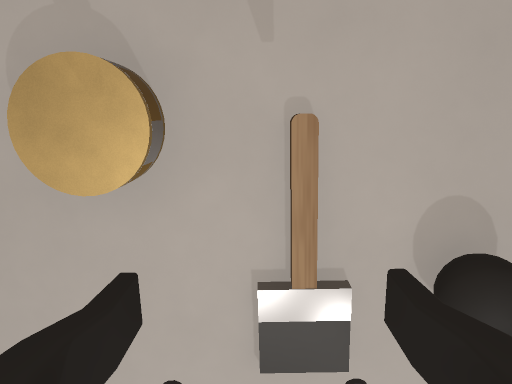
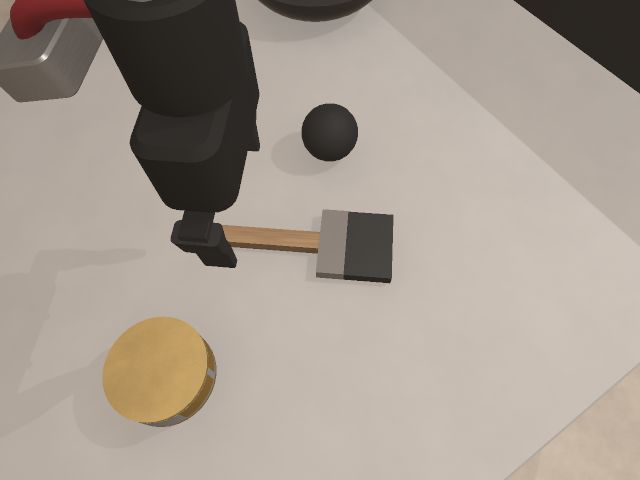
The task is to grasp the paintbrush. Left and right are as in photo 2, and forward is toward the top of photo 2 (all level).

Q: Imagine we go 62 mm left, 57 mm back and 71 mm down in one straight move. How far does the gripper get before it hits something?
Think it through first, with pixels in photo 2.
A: Path of the gripper's tip: [234, 200] to [168, 306]
Height above the table: 126 mm to 54 mm
Nothing is in the way.
Answer: All the way
